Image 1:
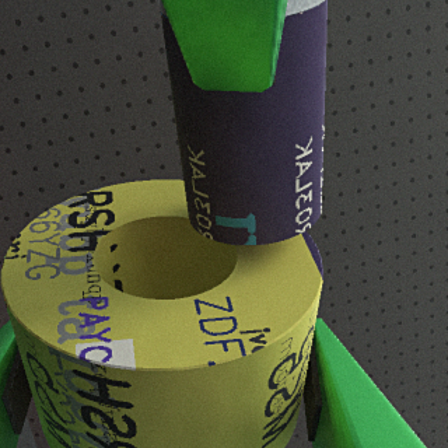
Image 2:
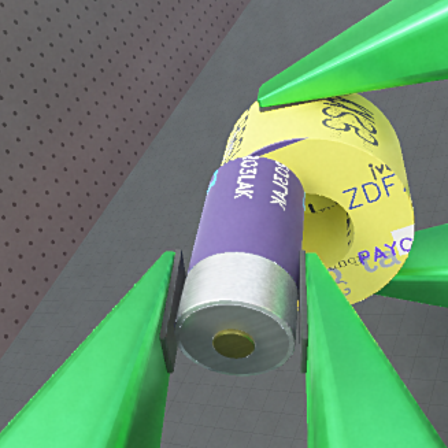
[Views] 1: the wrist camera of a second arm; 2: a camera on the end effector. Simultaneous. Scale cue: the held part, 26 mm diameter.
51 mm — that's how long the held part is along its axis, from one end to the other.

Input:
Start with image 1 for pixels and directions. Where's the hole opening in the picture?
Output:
(165, 254)
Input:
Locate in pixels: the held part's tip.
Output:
(254, 211)
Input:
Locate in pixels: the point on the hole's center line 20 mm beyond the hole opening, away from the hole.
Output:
(161, 152)
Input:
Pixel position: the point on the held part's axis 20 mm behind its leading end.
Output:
(249, 106)
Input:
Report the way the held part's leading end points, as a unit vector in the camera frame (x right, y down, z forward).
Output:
[0.08, 0.72, 0.69]
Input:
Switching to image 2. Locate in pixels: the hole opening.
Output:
(307, 234)
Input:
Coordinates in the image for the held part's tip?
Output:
(257, 196)
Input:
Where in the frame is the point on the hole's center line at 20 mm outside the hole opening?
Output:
(305, 277)
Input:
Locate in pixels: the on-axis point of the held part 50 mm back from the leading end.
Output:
(234, 341)
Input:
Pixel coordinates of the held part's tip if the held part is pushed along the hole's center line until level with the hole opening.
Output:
(258, 190)
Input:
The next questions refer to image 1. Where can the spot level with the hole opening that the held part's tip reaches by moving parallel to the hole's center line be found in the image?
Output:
(253, 227)
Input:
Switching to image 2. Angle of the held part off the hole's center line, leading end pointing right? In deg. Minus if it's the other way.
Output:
0
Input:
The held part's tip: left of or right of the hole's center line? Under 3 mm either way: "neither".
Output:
left
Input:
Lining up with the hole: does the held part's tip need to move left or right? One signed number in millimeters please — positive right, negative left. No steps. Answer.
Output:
+15.1
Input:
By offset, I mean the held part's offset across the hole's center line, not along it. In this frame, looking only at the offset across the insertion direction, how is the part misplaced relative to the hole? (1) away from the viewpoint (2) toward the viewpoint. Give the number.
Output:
2
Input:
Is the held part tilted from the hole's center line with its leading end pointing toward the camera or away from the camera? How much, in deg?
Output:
toward, 7°
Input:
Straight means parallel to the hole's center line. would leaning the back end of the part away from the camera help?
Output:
no
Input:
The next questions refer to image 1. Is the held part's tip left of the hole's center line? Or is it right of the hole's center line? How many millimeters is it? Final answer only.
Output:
right, 16.9 mm
